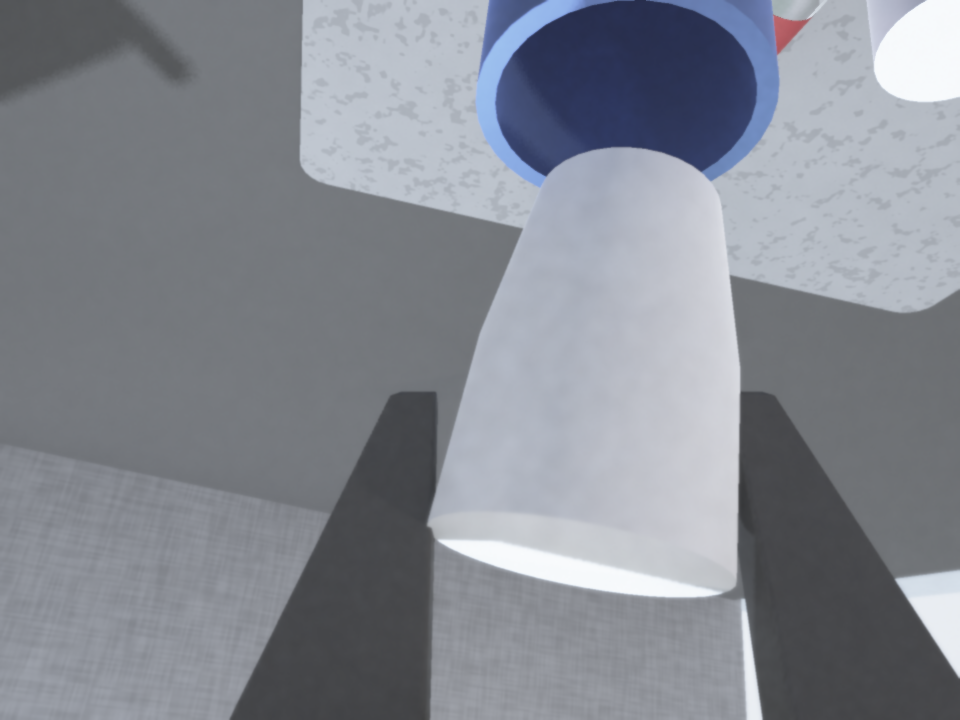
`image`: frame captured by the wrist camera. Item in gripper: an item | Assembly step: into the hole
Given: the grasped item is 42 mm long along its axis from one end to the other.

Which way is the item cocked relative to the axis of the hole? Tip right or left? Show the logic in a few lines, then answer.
Tip at [627, 209]
30 mm back along its center line: [592, 444]
If it were straight, that would be at [622, 446]
The difference has a component of 30.1 px left
At about 9.91 px/mm, that's 30.1 / 9.91 = 3.0 mm
Its back end leans asin(3.0 / 30) = 6° that way, so its tip points right
Answer: Right
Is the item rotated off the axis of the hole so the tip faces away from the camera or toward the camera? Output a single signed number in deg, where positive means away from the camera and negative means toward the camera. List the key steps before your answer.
If it were straight, the item would be seen about 52° from end-on
It's seen about 53° from end-on
Its back end leans 53 - 52 = 1° away from the camera, so its tip points toward the camera
Answer: -1
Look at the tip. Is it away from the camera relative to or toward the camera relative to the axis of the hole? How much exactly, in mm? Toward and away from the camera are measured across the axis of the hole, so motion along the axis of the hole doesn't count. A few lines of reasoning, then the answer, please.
Tip at [627, 209], hole at [621, 111]
Gap along the axis ≈ 6.1 mm
Pushed straight in, it lands at [628, 169]
Its miss has a component of 58.8 px away from the camera
Scale that way ≈ 6.02 px/mm
Offset = 58.8 / 6.02 = 9.8 mm
Answer: Away, 9.8 mm
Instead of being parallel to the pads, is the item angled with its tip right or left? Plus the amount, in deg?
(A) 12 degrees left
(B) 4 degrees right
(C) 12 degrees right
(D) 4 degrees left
C
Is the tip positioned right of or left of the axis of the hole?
Right
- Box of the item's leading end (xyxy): [539, 147, 720, 260]
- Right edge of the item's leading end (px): [720, 215]
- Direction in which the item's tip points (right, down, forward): [0.20, -0.89, 0.41]
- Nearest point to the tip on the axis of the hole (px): [620, 153]
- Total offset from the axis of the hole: 9.8 mm
